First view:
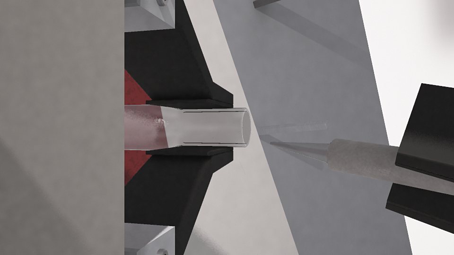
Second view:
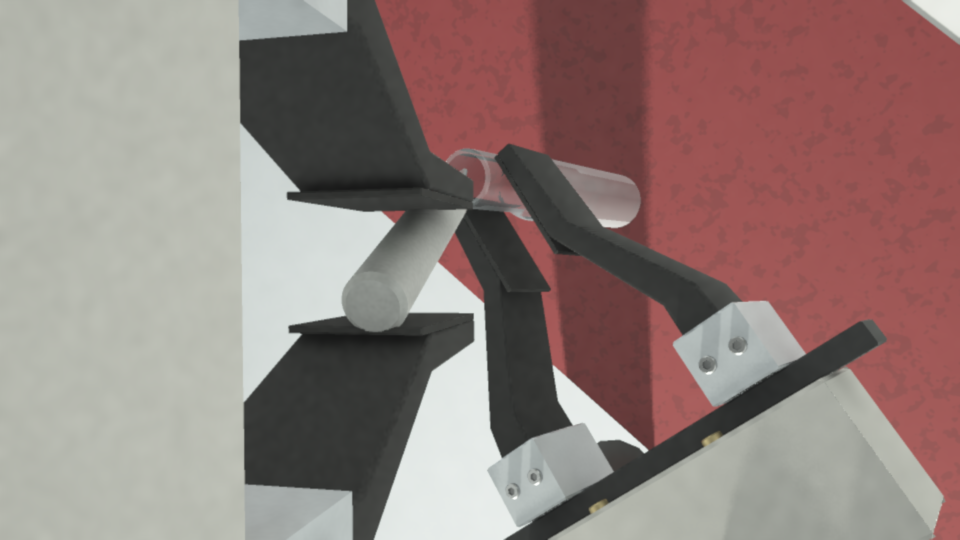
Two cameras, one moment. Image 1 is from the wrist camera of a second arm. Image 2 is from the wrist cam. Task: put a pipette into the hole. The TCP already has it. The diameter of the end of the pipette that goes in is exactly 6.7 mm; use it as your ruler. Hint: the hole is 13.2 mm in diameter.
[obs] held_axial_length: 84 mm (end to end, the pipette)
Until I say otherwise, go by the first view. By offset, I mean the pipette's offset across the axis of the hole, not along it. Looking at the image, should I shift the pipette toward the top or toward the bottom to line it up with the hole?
Shift it toward the top of the image.
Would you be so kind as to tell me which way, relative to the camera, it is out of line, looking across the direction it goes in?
Toward the camera
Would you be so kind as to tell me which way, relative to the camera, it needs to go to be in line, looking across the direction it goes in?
Away from the camera
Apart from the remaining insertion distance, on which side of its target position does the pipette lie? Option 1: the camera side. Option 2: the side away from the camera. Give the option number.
1
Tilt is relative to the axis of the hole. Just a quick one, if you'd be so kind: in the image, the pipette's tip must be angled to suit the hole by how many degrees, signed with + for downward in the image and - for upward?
+6°
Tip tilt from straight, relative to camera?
30° away from the camera.
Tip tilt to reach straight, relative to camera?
30° toward the camera.
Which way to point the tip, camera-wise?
Toward the camera.
